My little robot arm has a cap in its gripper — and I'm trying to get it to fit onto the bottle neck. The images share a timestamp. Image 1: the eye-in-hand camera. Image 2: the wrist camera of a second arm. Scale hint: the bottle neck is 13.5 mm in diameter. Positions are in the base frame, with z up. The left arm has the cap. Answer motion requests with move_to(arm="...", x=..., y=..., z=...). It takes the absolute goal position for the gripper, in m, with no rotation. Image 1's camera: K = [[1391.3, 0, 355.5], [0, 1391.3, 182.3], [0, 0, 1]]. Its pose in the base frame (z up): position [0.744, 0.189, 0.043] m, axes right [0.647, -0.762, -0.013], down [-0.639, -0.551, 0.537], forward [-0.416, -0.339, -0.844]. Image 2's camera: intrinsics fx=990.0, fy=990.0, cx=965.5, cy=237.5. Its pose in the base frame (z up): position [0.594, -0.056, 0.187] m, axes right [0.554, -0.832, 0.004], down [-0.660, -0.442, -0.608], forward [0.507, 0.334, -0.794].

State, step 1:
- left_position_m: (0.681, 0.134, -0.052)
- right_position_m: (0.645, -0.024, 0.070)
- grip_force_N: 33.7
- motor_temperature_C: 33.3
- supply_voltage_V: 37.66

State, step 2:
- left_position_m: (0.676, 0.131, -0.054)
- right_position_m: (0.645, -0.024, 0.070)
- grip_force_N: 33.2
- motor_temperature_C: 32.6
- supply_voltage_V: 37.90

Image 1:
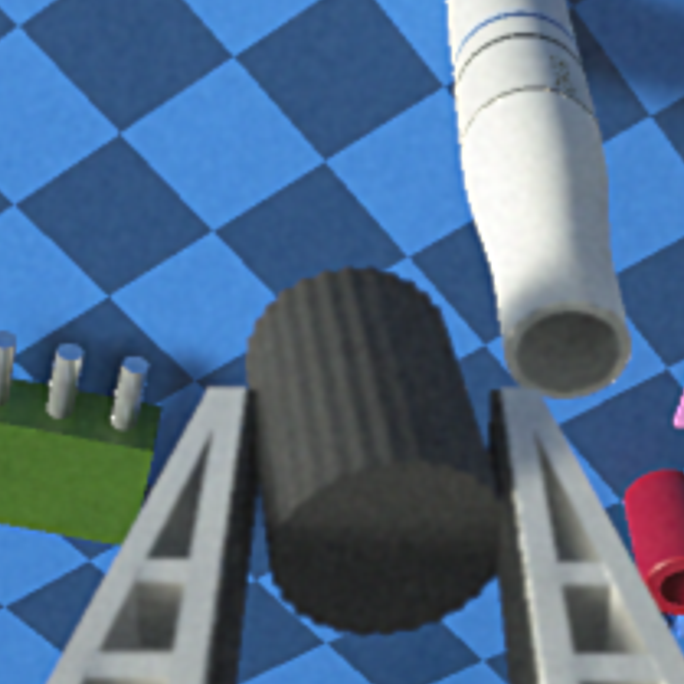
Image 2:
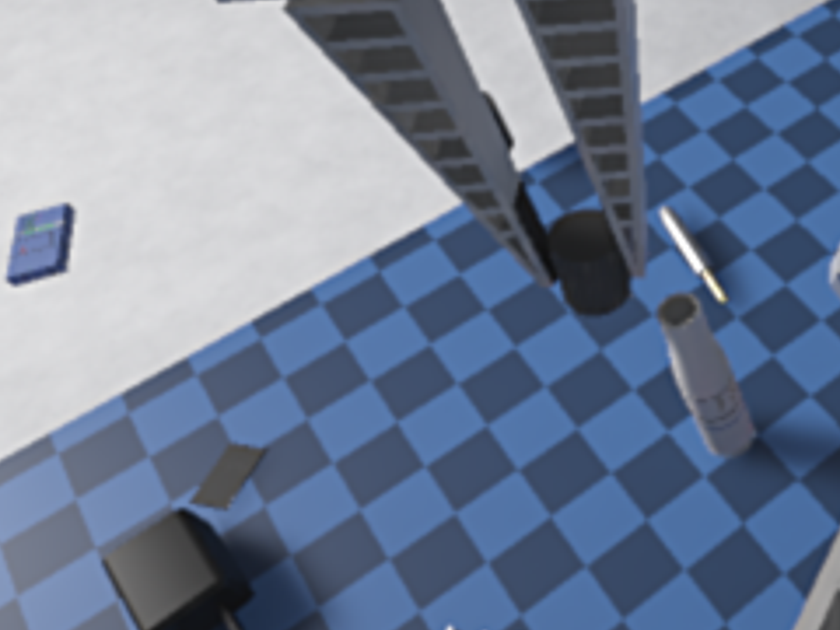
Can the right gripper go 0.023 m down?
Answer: move_to(arm="right", x=0.645, y=-0.024, z=0.047)
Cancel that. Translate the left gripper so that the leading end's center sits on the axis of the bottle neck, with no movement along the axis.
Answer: move_to(arm="left", x=0.687, y=0.110, z=-0.054)
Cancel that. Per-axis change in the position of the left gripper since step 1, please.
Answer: (-0.005, -0.003, -0.002)
